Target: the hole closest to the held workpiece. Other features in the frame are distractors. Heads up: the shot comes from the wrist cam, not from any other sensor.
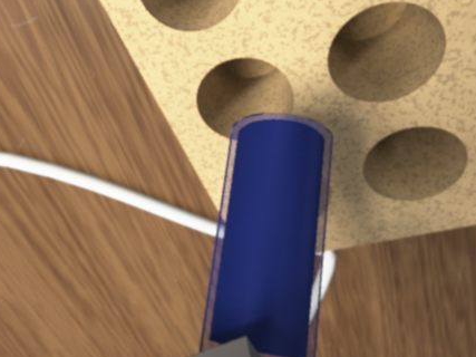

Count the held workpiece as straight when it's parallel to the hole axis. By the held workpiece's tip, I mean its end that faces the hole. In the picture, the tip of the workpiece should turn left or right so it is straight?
left
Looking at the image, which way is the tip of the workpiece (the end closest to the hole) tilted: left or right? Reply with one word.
right
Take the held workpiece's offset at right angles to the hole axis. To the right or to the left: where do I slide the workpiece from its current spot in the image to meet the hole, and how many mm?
To the left, 8.8 mm
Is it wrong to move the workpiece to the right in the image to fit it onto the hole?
Yes
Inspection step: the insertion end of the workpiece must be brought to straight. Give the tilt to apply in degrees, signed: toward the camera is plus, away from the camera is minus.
-34°
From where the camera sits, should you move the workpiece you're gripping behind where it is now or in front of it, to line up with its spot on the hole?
Behind
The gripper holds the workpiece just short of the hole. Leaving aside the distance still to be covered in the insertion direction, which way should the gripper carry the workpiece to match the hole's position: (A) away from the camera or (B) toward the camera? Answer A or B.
A
